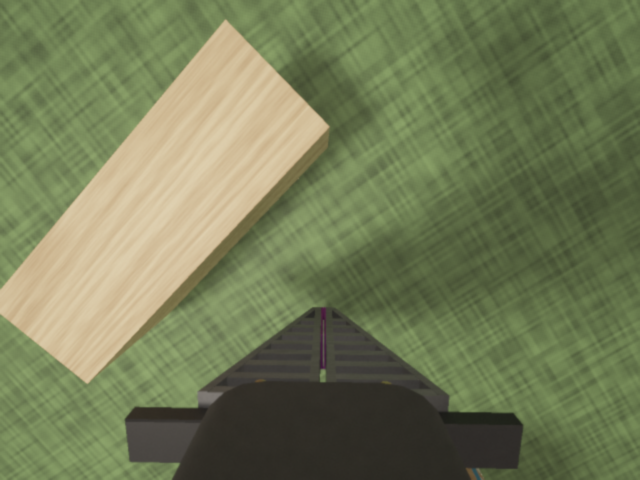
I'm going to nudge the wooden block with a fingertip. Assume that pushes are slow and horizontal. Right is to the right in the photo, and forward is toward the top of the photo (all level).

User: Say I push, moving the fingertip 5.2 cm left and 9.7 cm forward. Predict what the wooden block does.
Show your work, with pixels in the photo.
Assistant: The push goes from (323, 321) to (214, 129).
In the photo, it goes mostly up.
The center of mass is at (188, 211). Projected to the push's height, it's at (201, 208).
The push's line passes right of the center of mass.
Pushing up, right of the center of mass, turns it counterclockwise.
Answer: It slides, and turns counterclockwise by about 45° (seen from above).

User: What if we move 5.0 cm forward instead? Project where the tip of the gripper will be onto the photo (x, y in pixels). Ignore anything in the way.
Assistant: (323, 228)

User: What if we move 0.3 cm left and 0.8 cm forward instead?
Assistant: (316, 307)

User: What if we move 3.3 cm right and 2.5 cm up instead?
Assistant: (395, 345)

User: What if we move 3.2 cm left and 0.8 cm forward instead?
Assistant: (262, 306)

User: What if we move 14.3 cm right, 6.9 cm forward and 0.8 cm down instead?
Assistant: (606, 189)

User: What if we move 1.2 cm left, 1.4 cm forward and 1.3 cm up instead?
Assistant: (298, 306)
